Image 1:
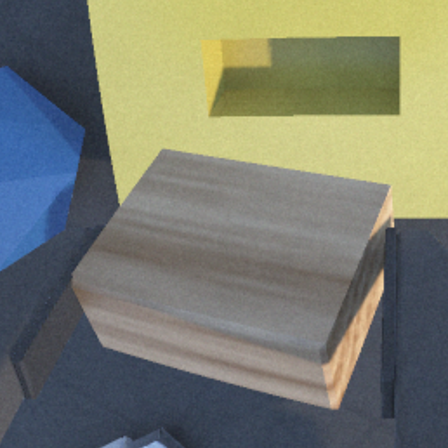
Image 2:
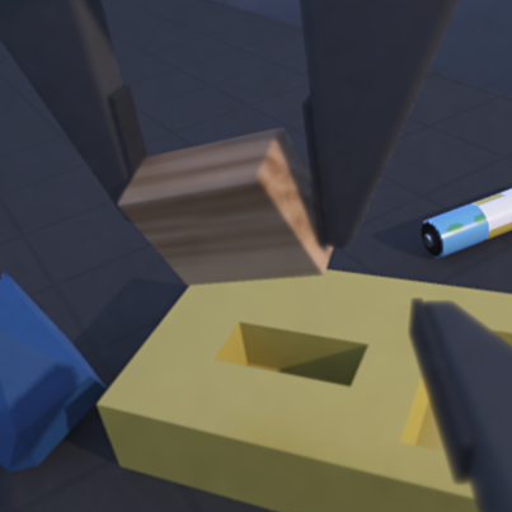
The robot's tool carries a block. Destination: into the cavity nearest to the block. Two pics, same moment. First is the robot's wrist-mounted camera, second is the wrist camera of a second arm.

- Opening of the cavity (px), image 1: [300, 77]
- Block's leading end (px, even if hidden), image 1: [278, 199]
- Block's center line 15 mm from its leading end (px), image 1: [224, 298]
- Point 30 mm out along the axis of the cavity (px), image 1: [267, 170]
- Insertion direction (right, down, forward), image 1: [0.02, -0.43, 0.90]
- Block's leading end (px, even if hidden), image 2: [262, 257]
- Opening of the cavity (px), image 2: [290, 352]
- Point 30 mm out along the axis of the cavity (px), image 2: [270, 222]
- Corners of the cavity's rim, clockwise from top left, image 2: [238, 321], [368, 344], [350, 387], [213, 359]
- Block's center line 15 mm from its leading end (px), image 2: [217, 195]
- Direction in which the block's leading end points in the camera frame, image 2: [0.47, 0.65, 0.59]
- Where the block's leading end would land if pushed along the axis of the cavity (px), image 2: [282, 371]
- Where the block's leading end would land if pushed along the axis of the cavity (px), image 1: [305, 112]
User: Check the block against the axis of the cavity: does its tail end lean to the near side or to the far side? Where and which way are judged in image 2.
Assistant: Near side
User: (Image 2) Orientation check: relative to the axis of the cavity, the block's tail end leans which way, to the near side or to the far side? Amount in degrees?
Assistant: Near side, 7 deg
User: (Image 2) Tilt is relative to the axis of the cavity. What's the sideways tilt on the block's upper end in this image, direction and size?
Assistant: Left, 21°
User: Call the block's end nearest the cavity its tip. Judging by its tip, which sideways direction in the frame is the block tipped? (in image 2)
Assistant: Right
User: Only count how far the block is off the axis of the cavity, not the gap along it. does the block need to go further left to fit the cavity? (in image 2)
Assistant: no
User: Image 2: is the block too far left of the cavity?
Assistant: yes
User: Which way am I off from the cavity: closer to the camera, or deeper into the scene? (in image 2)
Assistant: Closer to the camera.
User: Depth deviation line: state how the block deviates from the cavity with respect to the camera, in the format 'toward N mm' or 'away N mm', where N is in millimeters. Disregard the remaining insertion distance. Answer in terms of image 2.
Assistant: toward 5 mm
